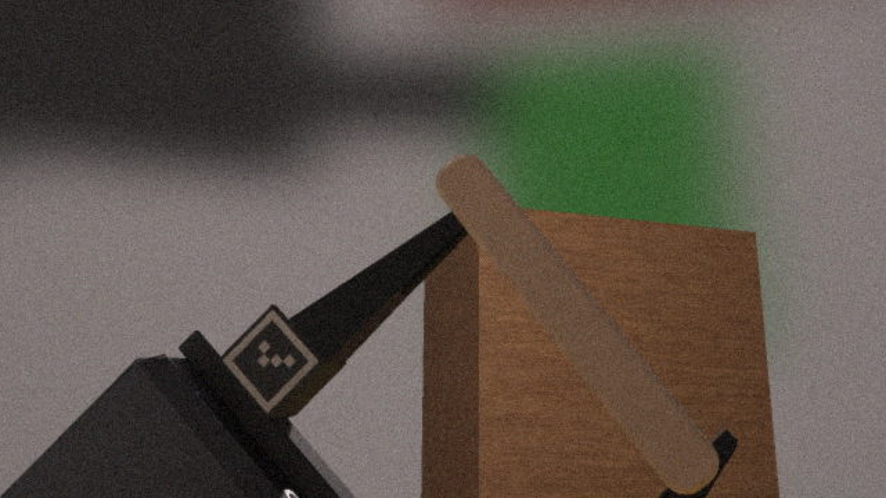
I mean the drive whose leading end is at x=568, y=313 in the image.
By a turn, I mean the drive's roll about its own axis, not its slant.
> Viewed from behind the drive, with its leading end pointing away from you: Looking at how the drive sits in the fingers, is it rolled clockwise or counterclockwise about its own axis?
counterclockwise
